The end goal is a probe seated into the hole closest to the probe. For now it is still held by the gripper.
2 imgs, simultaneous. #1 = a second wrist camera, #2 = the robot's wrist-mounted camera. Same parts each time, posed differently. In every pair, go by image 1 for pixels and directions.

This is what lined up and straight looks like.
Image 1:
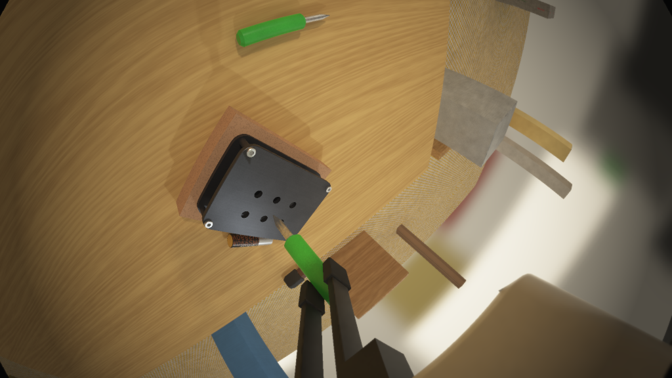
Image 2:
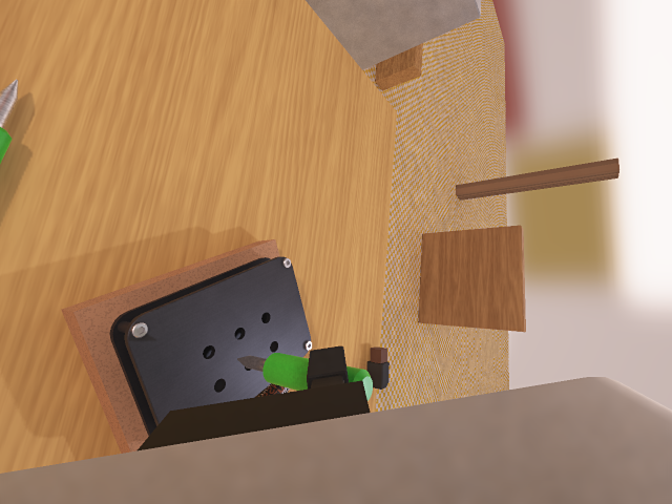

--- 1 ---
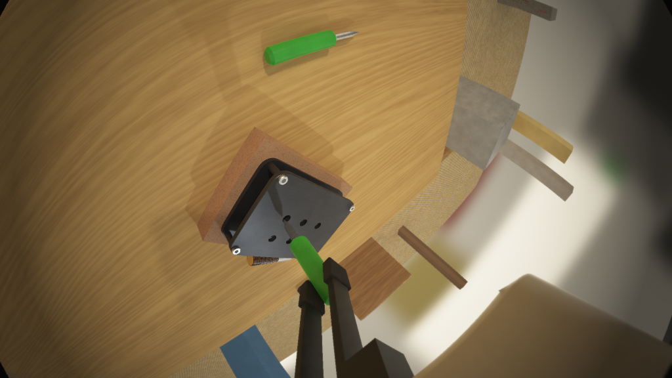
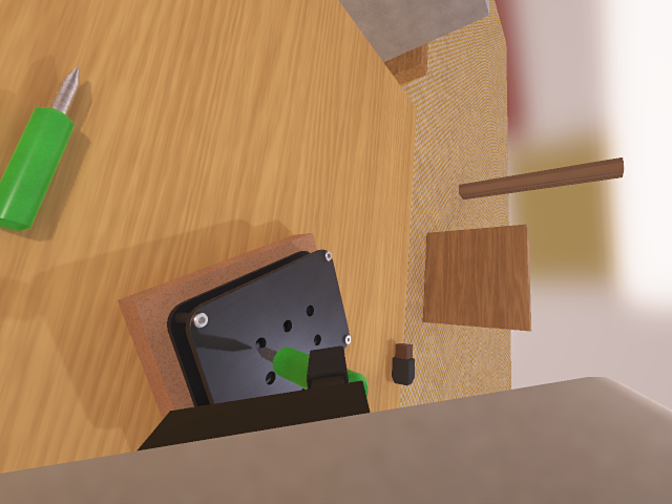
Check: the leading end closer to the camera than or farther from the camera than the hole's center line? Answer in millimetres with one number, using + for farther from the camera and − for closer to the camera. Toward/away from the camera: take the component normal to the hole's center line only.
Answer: -3.4
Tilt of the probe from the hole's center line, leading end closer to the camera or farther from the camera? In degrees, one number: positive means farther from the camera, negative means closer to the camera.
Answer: 11
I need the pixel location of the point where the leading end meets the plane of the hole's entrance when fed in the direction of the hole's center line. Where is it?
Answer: (282, 218)
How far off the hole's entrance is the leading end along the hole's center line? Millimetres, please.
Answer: 2.1 mm
